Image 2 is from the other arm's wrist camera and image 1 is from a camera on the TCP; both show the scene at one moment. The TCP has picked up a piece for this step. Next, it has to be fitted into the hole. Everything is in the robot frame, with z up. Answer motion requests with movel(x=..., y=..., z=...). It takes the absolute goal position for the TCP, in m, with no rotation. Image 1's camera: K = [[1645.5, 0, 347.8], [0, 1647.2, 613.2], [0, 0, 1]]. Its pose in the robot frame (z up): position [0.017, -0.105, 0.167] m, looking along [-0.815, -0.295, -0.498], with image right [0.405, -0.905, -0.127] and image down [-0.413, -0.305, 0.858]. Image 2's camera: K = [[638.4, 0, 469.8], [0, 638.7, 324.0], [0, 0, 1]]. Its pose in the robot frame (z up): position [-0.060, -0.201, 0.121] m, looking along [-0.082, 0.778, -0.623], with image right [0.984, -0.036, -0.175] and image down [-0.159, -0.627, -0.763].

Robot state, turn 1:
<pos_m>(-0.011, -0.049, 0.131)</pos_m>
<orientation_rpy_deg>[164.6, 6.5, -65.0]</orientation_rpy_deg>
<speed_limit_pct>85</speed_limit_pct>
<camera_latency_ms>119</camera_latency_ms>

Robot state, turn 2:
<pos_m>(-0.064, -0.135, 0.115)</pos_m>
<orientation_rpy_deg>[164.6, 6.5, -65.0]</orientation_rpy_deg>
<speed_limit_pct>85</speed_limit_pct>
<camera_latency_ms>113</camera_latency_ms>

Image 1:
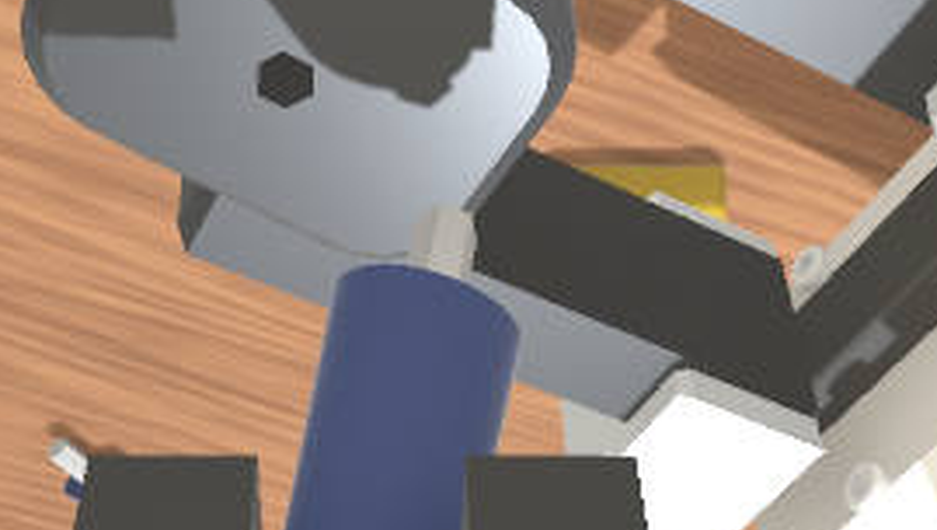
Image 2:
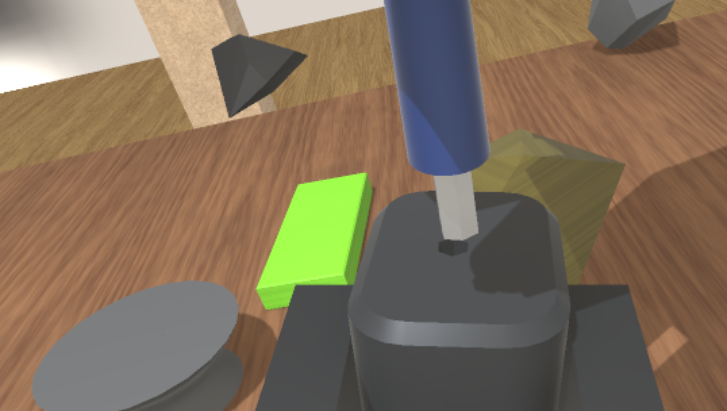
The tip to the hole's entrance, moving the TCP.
movel(x=-0.067, y=-0.122, z=0.105)
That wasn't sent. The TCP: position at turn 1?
(-0.011, -0.049, 0.131)
